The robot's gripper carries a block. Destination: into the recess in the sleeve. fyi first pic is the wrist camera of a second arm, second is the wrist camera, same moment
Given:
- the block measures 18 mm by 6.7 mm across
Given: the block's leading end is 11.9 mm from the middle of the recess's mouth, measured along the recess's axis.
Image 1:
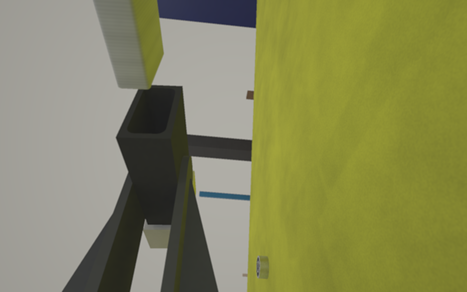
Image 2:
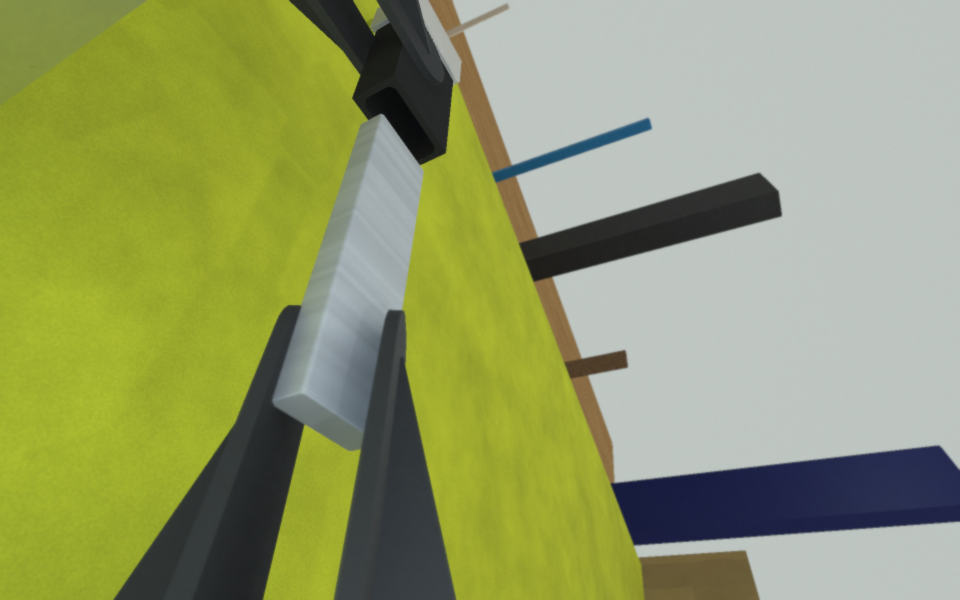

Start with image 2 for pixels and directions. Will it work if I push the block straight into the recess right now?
Yes. It's lined up and straight, so guide it straight in.
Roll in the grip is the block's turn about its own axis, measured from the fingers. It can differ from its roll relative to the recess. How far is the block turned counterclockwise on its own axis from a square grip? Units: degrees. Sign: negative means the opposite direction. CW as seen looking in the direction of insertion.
32
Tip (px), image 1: (143, 69)
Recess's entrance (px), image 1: (153, 108)
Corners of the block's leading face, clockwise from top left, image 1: (138, 52), (164, 53), (150, 90), (117, 88)
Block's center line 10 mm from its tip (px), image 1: (134, 24)
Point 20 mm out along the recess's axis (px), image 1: (138, 32)
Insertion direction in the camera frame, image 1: [-0.06, 0.72, 0.69]
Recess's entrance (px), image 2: (401, 127)
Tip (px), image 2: (393, 149)
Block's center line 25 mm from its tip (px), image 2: (377, 215)
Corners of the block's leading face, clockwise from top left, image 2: (359, 124), (382, 112), (425, 171), (403, 181)
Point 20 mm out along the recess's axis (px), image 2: (391, 172)
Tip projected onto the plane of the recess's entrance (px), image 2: (399, 123)
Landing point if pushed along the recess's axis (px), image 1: (152, 110)
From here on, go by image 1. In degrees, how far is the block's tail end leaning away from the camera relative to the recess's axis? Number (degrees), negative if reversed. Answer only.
0
